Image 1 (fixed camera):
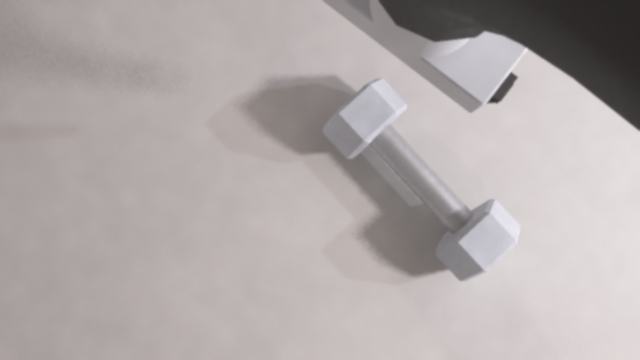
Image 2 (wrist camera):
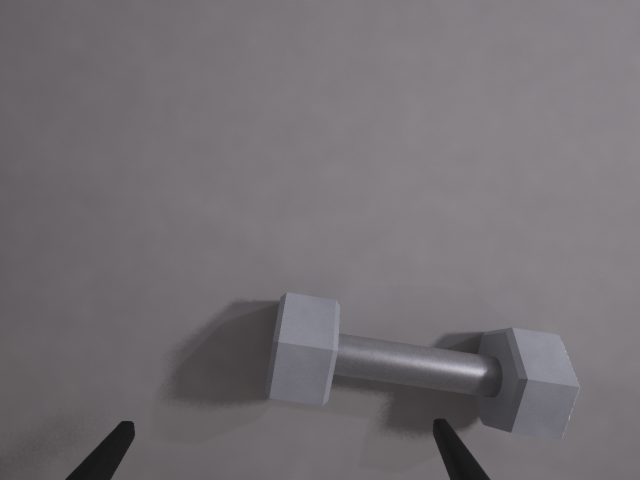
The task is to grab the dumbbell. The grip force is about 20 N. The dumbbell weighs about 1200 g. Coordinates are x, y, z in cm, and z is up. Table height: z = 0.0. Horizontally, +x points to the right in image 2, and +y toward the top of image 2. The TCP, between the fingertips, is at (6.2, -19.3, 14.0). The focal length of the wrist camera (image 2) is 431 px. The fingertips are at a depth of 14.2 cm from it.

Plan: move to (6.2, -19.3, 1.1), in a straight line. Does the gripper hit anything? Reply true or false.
false

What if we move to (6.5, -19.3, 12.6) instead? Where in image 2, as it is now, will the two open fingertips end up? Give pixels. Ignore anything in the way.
(157, 403) and (429, 401)

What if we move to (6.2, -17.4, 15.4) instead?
(107, 403) and (450, 400)

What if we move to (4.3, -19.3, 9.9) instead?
(128, 364) and (362, 363)

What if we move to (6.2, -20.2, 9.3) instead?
(180, 374) and (403, 373)

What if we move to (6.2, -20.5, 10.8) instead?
(169, 402) and (410, 400)

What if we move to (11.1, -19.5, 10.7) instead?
(289, 377) and (531, 375)

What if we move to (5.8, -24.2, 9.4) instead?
(177, 454) and (391, 452)
